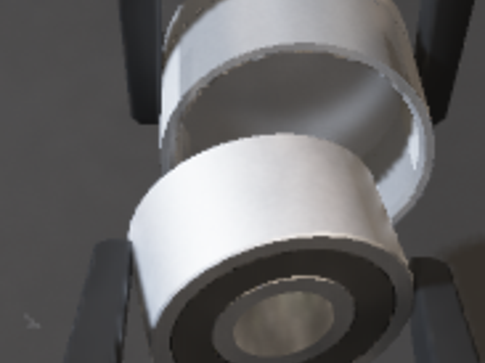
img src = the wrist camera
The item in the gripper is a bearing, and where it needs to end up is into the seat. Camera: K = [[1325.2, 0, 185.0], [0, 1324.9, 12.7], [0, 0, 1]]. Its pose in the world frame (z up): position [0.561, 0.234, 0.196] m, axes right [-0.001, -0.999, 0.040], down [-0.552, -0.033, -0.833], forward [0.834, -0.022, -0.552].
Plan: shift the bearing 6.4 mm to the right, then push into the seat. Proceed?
Not yet. Swing the bearing's rear end 10 deg to the left and 11 deg nearer to the camera, pivoting on its leading end. Then make that move, and guide it straight in.

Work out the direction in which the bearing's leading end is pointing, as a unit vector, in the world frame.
[0.97, 0.19, 0.12]

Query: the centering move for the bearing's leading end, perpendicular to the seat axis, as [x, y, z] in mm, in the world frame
[0.0, -6.4, 0.8]

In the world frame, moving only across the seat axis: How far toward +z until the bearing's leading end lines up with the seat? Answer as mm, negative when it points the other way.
0.8

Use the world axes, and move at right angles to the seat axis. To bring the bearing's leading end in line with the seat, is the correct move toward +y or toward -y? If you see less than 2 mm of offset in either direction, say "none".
-y
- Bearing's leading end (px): [254, 224]
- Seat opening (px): [297, 157]
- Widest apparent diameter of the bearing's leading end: 254 px
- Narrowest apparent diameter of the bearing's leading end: 160 px
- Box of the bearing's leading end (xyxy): [128, 134, 376, 304]
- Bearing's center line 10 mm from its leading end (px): [272, 287]
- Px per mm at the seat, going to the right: 7.5
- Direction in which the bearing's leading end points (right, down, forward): [-0.19, -0.64, 0.74]

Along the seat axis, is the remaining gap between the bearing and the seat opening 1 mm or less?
No
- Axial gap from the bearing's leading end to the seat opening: 13.0 mm
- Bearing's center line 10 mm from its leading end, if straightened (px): [257, 279]
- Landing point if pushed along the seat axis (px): [249, 161]
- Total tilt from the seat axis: 14 deg
